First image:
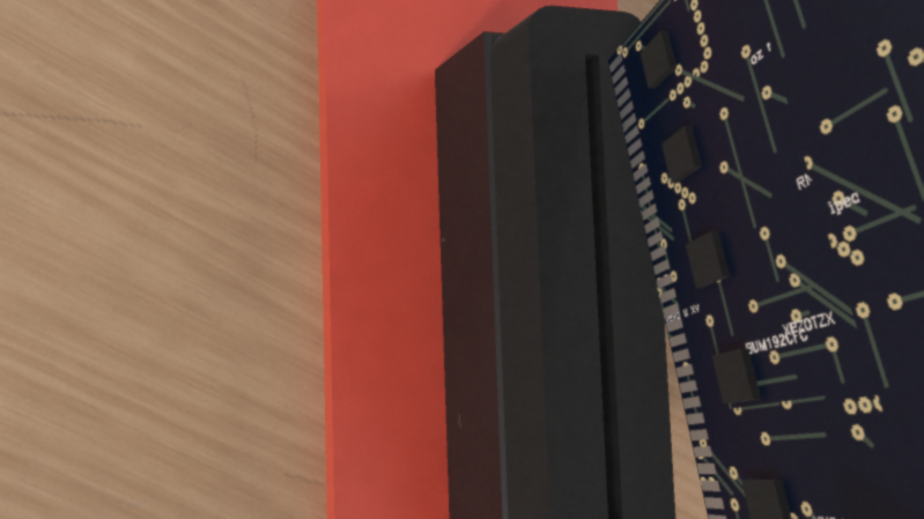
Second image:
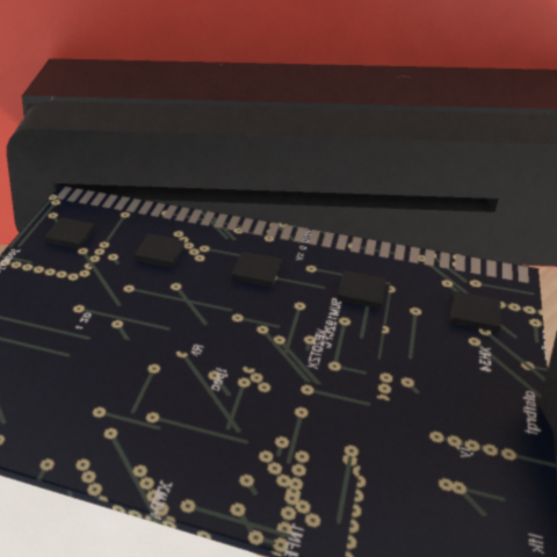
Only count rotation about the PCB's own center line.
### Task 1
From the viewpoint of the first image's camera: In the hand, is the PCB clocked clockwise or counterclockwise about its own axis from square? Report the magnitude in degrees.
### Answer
2 degrees counterclockwise
